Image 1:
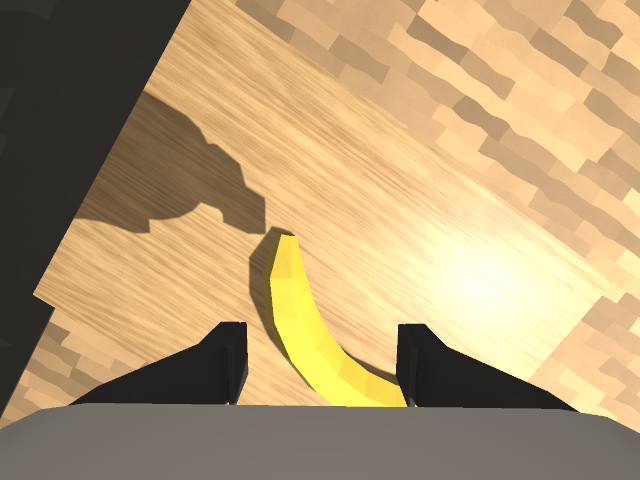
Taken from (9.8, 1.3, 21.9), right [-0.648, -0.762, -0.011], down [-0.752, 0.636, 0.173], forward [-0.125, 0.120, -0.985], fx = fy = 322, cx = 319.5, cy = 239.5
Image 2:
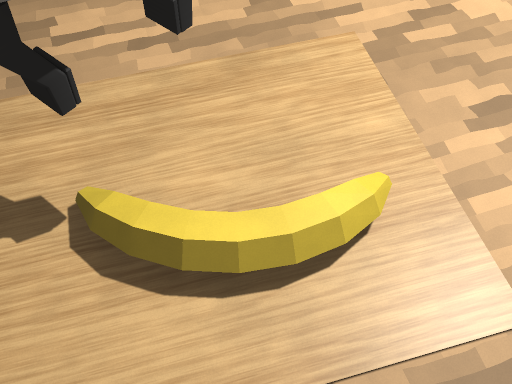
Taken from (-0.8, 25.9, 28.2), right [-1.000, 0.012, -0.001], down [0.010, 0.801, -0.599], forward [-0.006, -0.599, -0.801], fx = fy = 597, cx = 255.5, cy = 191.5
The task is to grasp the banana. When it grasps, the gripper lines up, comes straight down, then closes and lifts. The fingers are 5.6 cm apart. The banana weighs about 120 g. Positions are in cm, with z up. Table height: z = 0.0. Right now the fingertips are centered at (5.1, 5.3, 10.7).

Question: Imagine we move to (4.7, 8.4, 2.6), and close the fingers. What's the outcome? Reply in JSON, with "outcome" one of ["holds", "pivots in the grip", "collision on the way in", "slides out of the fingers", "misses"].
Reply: {"outcome": "slides out of the fingers"}
